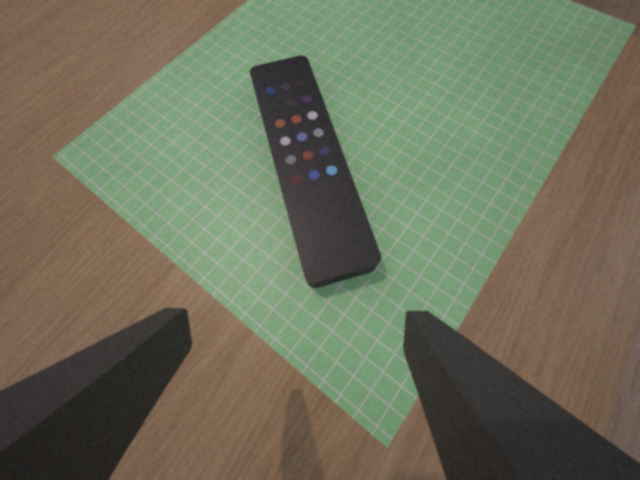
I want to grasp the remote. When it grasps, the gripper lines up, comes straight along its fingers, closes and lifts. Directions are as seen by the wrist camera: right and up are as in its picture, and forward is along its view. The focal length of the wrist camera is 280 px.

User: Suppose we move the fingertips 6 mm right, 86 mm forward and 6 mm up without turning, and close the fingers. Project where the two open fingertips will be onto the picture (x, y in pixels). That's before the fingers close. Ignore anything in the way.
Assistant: (264, 273) and (371, 274)

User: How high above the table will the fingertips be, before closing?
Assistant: 10 mm

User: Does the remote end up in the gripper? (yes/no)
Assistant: no

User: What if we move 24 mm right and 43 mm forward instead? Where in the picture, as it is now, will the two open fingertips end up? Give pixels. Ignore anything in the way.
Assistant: (285, 298) and (429, 299)

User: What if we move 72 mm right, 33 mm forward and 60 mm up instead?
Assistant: (393, 161) and (552, 161)

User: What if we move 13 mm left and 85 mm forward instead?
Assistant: (232, 283) and (340, 284)

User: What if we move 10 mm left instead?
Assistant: (157, 325) and (371, 328)

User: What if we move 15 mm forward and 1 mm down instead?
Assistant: (208, 316) and (391, 318)

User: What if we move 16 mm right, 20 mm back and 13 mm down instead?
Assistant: (217, 406) and (499, 412)
